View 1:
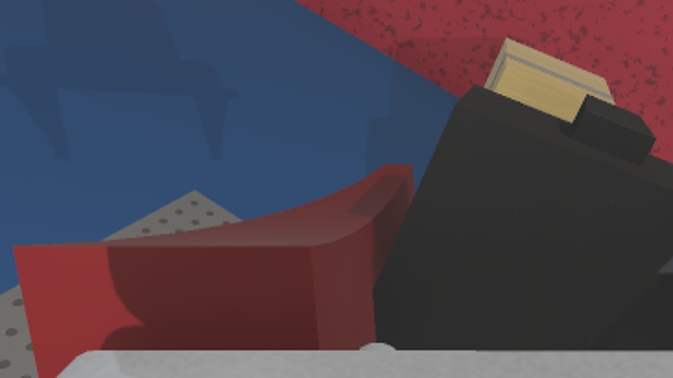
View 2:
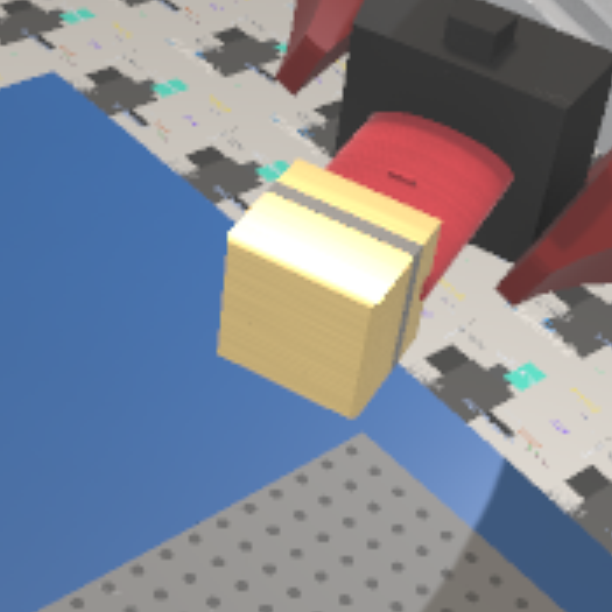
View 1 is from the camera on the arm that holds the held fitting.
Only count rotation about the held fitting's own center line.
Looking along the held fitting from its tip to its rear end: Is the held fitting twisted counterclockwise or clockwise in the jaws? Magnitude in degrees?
24.3° counterclockwise
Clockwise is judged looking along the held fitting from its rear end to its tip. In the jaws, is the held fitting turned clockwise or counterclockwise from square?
clockwise
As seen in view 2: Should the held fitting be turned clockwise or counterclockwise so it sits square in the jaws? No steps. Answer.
clockwise
